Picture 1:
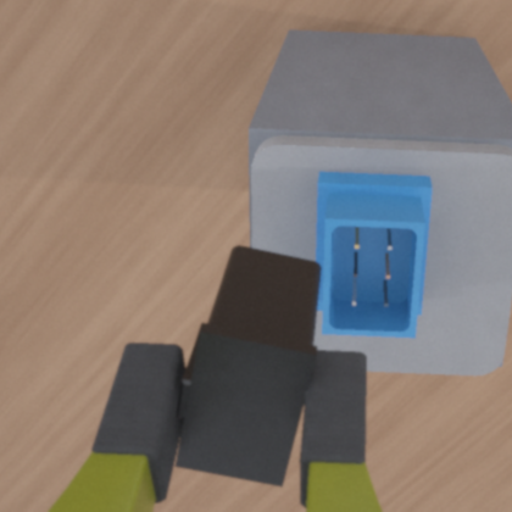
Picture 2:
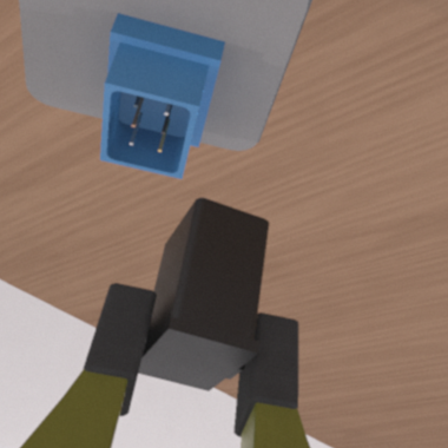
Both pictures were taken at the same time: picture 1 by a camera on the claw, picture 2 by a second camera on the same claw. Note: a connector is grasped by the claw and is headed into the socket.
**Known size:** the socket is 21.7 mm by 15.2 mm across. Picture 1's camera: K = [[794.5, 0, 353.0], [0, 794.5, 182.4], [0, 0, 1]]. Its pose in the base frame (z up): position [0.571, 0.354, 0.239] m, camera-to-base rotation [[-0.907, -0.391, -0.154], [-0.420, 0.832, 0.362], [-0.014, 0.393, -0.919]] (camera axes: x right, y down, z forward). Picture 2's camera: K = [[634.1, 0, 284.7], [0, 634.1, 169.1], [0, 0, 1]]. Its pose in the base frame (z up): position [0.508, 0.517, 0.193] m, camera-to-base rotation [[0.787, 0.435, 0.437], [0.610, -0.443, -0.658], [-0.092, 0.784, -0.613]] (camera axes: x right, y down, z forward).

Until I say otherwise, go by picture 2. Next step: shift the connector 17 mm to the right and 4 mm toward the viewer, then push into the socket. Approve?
No. That move goes the wrong way. Twist the connector 11° anticlockwise, as seen from its rear end. Shift the connector 17 mm to the left and 4 mm toward the viewer. Then push it straight in.

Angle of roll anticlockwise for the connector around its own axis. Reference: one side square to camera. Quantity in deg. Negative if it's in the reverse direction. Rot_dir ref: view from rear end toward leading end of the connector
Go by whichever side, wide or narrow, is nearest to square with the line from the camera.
-15

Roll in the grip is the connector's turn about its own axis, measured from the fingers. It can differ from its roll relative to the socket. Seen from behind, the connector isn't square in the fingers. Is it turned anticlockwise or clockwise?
clockwise

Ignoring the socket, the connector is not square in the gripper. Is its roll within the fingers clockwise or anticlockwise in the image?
Clockwise
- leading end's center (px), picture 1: [265, 308]
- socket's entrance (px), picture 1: [371, 280]
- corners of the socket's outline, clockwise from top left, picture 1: [332, 225], [417, 229], [409, 332], [328, 328]
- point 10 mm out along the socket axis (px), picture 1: [372, 310]
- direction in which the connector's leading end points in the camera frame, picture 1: [0.01, -0.39, 0.92]
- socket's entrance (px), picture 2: [146, 135]
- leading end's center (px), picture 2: [215, 233]
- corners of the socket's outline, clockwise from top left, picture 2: [111, 89], [191, 109], [177, 174], [106, 158]
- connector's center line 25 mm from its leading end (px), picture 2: [191, 359]
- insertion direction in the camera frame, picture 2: [0.09, -0.78, 0.61]
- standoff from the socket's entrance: 17 mm
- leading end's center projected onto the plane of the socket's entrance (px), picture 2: [228, 166]
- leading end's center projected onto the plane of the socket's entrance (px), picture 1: [276, 258]
